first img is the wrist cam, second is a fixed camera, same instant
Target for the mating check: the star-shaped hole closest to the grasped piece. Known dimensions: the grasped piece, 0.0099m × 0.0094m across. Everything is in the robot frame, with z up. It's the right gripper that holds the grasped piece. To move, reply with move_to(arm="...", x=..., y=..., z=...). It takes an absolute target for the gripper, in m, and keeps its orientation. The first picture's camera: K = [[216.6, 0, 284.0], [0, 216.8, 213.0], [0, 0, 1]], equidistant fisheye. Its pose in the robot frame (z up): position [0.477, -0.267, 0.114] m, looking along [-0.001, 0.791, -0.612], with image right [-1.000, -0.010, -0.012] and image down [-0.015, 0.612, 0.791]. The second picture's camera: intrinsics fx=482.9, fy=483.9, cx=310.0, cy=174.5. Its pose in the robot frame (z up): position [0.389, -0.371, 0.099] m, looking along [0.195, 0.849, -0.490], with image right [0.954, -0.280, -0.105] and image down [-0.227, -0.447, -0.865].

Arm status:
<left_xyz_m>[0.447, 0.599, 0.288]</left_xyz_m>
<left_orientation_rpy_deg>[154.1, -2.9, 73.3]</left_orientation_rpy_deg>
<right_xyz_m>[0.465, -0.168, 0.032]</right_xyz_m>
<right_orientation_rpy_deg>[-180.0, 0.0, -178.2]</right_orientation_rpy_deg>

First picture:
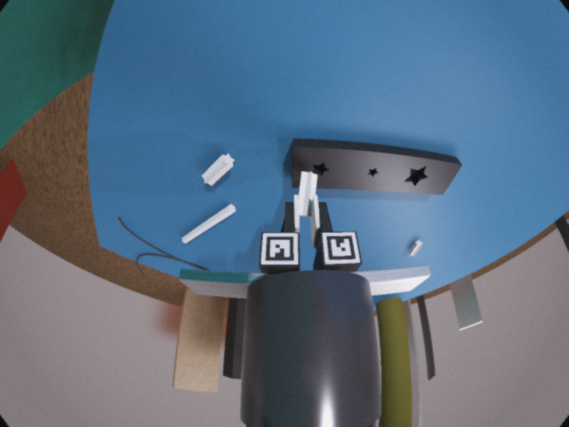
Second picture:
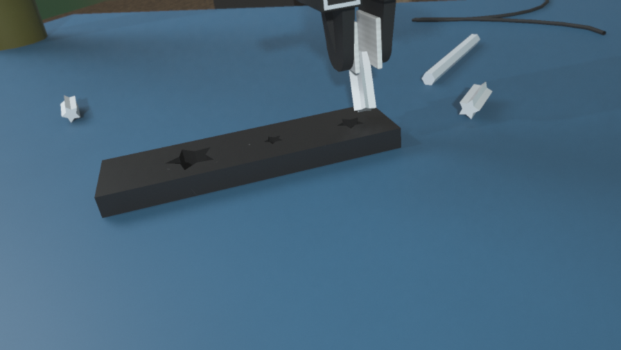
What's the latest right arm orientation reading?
[-180.0, 0.0, -178.2]
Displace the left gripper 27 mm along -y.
move_to(arm="left", x=0.447, y=0.572, z=0.288)
